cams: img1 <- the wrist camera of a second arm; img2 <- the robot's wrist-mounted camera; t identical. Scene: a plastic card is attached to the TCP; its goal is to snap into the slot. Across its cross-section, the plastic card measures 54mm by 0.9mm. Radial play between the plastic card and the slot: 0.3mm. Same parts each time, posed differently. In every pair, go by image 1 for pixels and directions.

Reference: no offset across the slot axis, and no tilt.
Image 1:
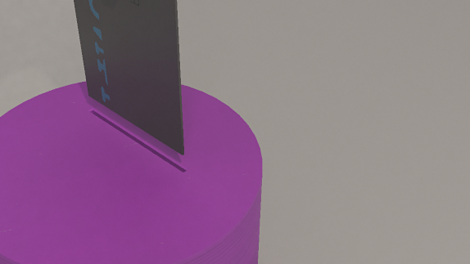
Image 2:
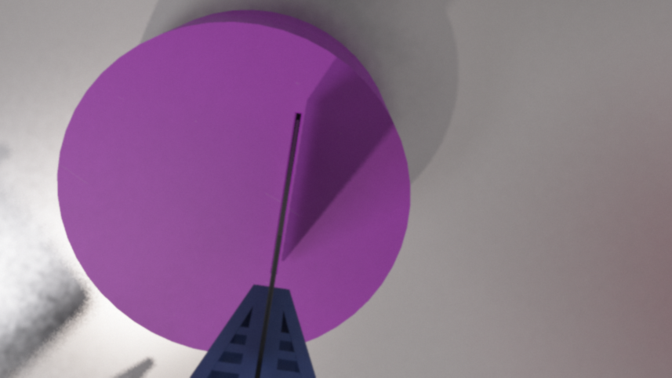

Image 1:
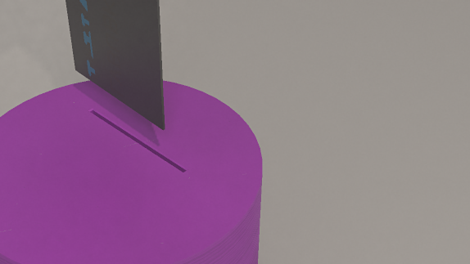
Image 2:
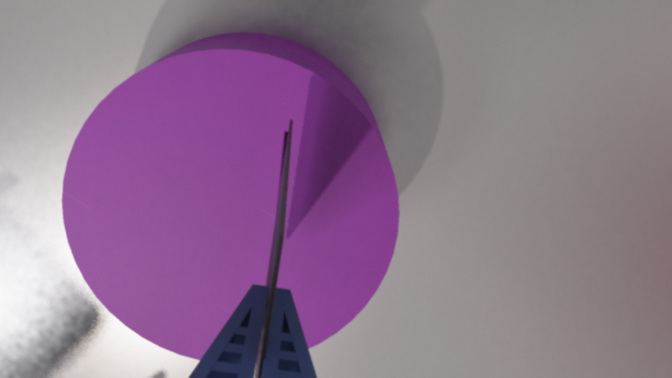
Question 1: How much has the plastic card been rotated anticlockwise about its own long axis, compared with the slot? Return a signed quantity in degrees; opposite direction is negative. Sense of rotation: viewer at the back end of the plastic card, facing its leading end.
-3

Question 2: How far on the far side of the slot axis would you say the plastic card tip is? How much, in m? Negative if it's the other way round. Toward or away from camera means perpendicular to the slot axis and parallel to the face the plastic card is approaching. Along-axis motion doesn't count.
0.0065
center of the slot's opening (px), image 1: [135, 138]
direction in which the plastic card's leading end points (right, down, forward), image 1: [0.01, 0.71, 0.71]
